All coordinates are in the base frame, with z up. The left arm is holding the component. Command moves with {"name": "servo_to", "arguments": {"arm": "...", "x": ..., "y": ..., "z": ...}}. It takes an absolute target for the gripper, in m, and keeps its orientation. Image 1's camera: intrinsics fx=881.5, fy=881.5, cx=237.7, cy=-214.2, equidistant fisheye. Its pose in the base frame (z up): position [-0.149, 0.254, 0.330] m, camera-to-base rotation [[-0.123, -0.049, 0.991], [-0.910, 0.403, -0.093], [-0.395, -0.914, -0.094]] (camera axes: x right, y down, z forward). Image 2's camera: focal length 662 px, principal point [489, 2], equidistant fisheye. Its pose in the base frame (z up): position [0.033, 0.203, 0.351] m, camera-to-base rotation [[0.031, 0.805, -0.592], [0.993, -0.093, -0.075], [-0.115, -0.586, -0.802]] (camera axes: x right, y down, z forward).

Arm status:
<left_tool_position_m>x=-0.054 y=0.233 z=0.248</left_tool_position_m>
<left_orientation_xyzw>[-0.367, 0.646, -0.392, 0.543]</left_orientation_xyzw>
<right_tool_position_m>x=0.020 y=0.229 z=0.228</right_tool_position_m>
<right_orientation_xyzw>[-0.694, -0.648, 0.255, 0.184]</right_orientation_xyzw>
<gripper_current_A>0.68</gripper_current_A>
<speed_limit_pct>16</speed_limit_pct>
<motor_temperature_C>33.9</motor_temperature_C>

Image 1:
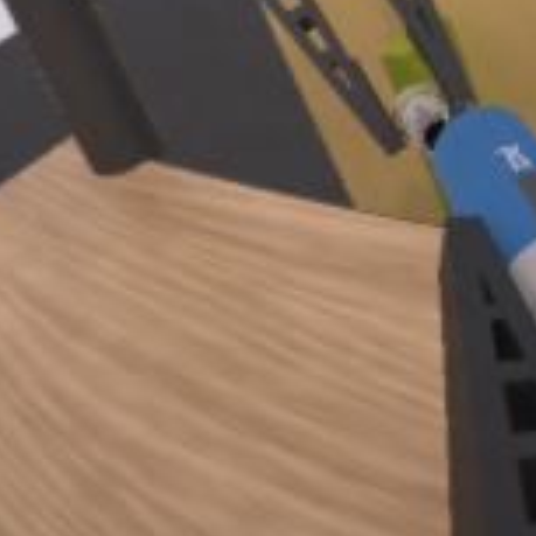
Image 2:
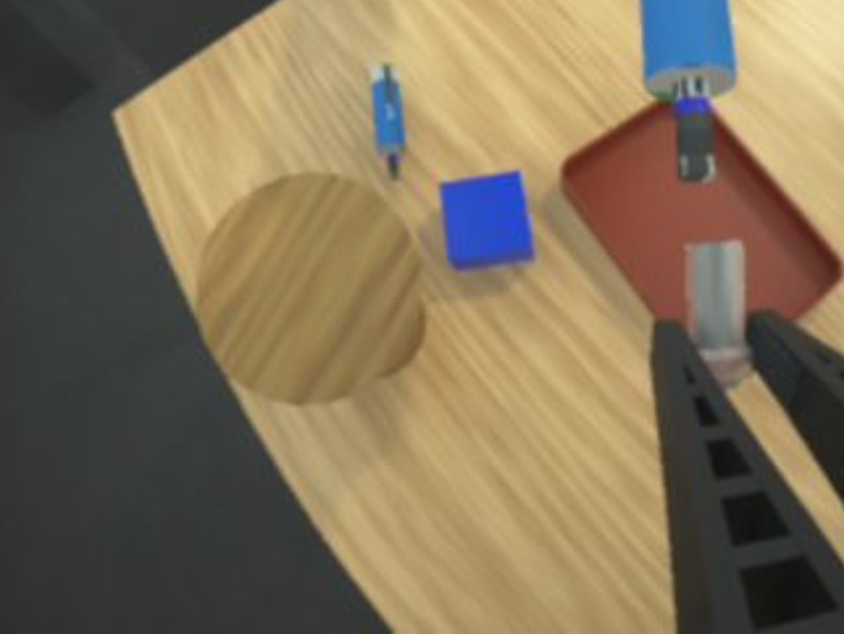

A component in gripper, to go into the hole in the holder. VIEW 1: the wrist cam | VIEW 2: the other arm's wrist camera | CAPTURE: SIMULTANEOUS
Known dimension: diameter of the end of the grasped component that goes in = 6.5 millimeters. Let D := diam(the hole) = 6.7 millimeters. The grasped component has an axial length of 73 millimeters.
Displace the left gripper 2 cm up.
{"name": "servo_to", "arguments": {"arm": "left", "x": -0.054, "y": 0.233, "z": 0.268}}

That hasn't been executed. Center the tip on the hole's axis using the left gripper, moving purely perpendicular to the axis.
{"name": "servo_to", "arguments": {"arm": "left", "x": -0.055, "y": 0.237, "z": 0.243}}
